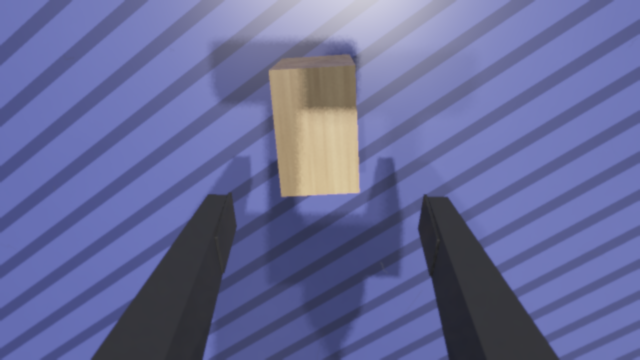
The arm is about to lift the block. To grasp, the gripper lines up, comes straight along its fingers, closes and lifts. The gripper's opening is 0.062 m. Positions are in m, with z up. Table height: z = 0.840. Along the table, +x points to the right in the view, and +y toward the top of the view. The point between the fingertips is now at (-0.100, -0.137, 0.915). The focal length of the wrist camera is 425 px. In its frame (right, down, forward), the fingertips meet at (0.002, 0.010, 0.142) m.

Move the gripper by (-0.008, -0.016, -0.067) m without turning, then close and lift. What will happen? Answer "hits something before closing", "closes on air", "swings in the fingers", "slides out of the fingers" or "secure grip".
closes on air

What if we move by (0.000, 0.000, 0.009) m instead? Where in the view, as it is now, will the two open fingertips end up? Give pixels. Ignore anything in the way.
(228, 221) and (426, 223)

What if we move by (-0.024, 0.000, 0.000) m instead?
(164, 208) and (349, 210)

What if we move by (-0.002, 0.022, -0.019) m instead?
(235, 130) and (408, 131)

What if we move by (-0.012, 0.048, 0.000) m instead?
(183, 60) and (394, 61)

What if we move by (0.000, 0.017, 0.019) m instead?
(215, 182) and (439, 184)
